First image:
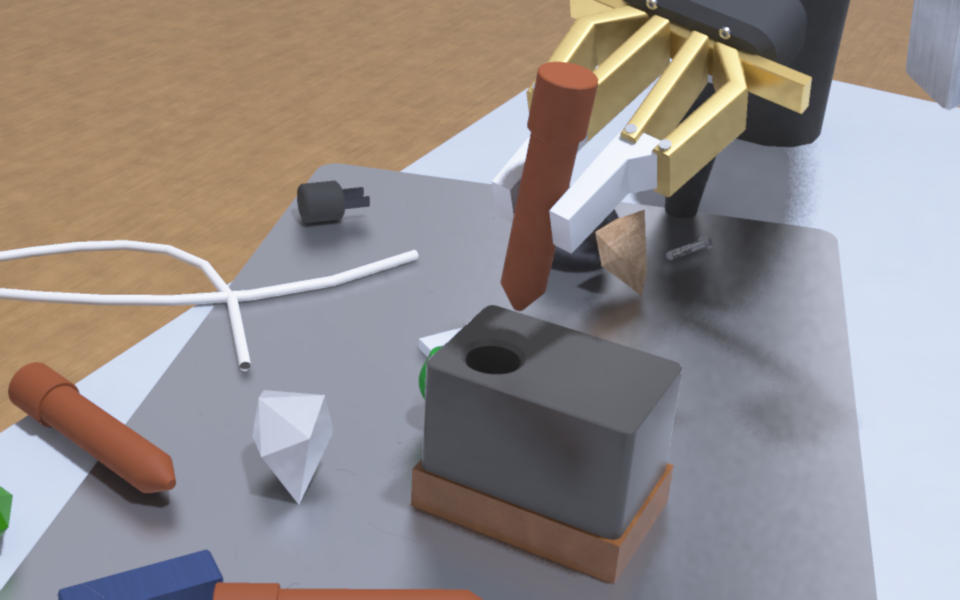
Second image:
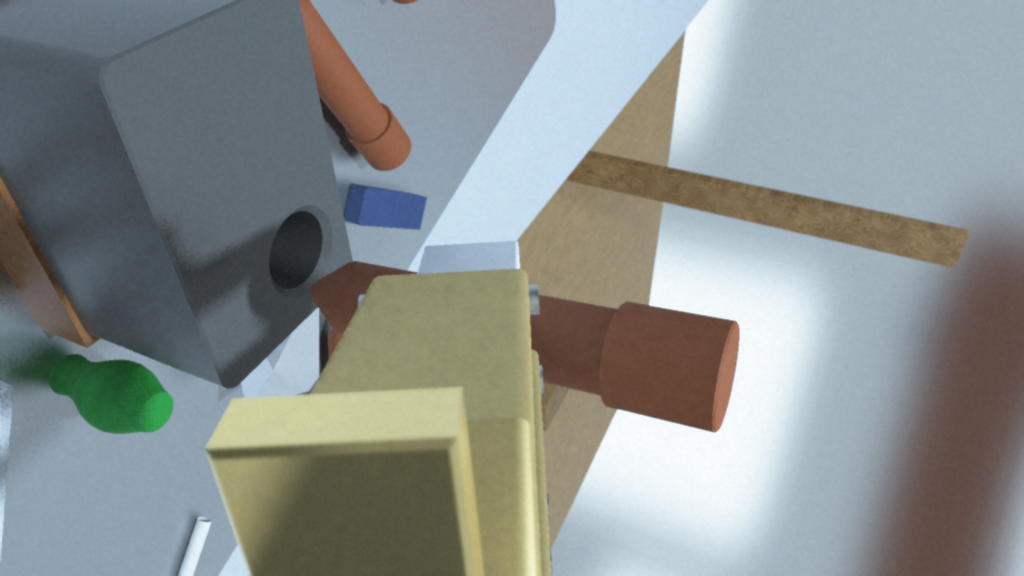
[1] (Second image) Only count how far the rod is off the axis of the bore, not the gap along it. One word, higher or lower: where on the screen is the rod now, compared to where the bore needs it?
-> lower

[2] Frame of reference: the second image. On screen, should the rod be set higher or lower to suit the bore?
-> higher

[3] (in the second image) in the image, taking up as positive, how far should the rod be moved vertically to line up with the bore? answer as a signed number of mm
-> +8 mm

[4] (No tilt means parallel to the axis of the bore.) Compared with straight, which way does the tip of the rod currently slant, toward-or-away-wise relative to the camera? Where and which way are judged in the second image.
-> Away from the camera

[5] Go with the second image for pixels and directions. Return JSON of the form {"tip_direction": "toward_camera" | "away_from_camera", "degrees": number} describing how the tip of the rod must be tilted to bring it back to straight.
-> {"tip_direction": "toward_camera", "degrees": 5}

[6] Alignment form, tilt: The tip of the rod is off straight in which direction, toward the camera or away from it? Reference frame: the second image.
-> The tip is off straight by 5° away from the camera.

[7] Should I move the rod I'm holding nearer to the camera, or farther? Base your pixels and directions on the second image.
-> I should move it farther.

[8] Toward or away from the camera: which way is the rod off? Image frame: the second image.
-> Toward the camera

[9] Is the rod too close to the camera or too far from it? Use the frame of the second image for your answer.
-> Too close

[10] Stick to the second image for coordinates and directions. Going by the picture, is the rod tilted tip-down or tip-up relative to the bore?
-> tip-down
